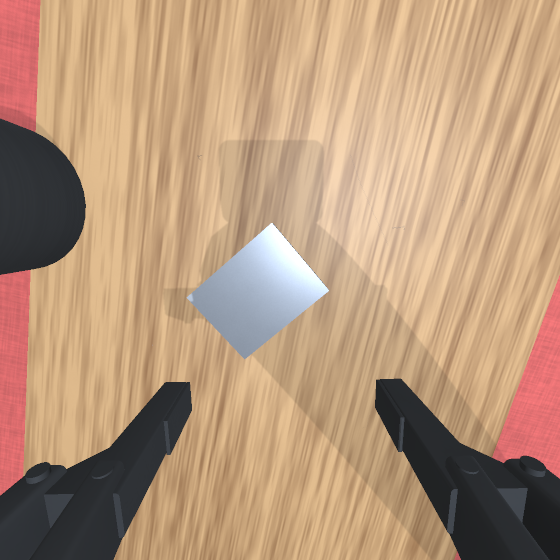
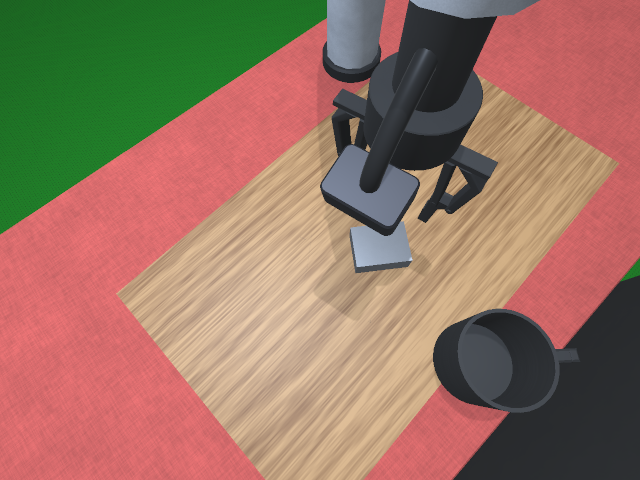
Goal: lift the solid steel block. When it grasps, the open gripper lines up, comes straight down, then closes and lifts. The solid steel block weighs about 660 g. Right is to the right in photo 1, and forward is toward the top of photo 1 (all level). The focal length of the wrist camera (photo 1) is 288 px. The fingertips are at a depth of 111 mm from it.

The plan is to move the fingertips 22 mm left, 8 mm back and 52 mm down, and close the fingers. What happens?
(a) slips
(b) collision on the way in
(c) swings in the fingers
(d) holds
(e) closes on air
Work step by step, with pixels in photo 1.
Open fingertips: (181, 356) and (306, 354)
Their height above the table: 33 mm
Way in: clear.
Between the pads: nothing. They close 7 mm short of it.
Answer: e

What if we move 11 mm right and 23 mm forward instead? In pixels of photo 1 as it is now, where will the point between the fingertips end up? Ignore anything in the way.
(313, 338)

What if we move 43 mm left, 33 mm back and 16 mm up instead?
(162, 506)

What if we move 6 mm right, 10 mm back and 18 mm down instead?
(295, 392)
